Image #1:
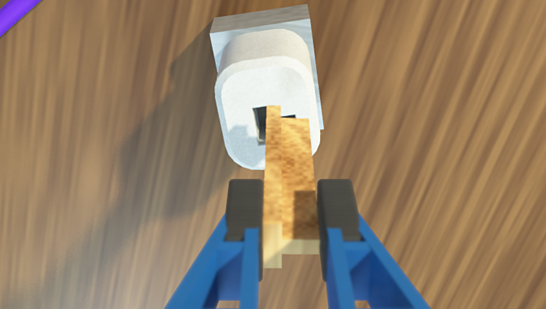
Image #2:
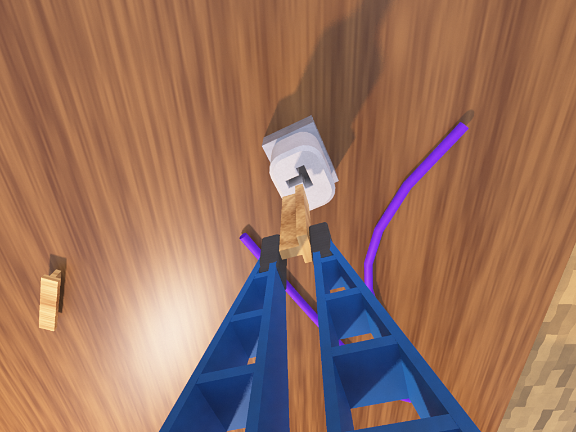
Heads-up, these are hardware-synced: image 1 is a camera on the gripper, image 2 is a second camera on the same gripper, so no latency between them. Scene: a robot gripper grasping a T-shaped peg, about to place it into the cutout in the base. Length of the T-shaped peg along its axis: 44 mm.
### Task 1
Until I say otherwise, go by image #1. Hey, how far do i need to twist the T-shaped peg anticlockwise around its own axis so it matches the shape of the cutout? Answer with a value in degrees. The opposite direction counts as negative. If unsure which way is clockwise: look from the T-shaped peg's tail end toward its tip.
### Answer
+9

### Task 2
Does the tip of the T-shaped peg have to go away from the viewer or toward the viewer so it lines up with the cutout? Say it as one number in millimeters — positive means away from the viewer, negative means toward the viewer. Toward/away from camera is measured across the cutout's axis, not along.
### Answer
+3.7

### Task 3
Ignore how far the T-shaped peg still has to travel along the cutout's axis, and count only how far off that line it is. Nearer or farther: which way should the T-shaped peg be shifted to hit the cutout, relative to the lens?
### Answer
Farther

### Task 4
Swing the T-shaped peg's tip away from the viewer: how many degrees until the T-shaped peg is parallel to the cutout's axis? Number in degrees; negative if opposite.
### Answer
+3

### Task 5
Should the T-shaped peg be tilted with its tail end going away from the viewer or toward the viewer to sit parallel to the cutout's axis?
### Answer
Toward

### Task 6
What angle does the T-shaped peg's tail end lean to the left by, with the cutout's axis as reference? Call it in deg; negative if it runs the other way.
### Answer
0
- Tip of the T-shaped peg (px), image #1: (287, 124)
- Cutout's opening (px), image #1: (275, 124)
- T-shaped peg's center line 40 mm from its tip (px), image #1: (290, 233)
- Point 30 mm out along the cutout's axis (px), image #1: (276, 188)
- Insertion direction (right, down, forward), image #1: [0.00, -0.47, 0.88]
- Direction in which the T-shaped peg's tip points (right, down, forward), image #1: [0.01, -0.52, 0.85]
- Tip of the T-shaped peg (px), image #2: (294, 197)
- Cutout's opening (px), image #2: (298, 180)
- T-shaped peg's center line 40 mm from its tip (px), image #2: (295, 245)
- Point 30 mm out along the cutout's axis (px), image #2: (300, 212)
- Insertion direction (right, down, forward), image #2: [0.00, -0.47, 0.88]
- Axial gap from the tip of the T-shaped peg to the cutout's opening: 7.8 mm
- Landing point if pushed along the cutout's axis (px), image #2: (294, 189)
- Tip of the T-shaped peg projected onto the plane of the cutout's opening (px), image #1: (287, 110)

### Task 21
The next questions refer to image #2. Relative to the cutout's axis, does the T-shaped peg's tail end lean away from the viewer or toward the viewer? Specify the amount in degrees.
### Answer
Toward, 3°
